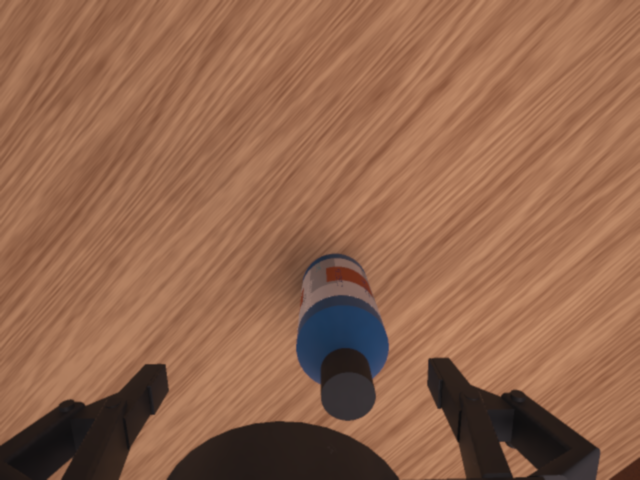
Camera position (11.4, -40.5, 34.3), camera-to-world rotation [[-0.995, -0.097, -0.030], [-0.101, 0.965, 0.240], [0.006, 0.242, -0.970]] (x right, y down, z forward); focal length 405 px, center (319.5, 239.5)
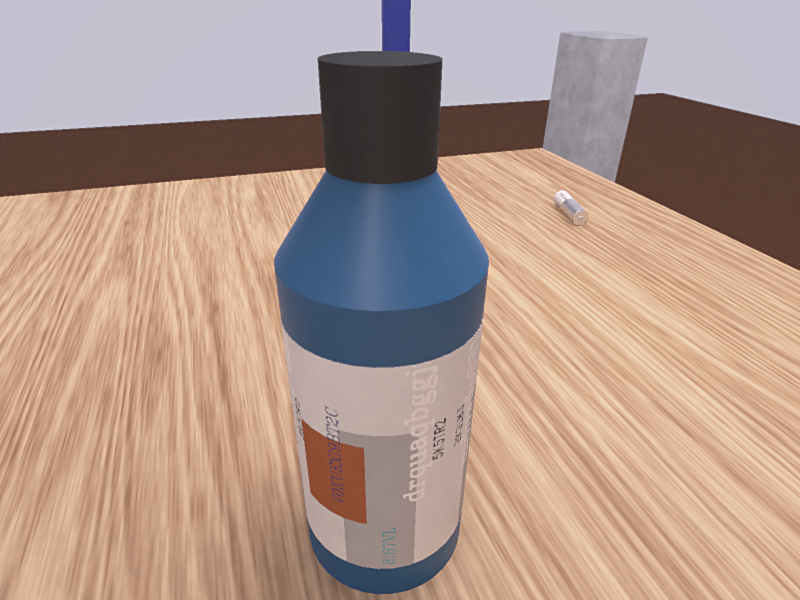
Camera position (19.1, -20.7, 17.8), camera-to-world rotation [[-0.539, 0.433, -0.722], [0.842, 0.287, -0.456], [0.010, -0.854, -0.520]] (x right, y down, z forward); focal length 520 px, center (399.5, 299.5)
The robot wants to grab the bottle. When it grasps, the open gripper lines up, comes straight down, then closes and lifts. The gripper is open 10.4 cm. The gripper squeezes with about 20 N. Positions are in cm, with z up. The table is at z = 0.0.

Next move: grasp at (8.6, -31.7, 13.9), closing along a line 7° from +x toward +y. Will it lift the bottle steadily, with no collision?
No
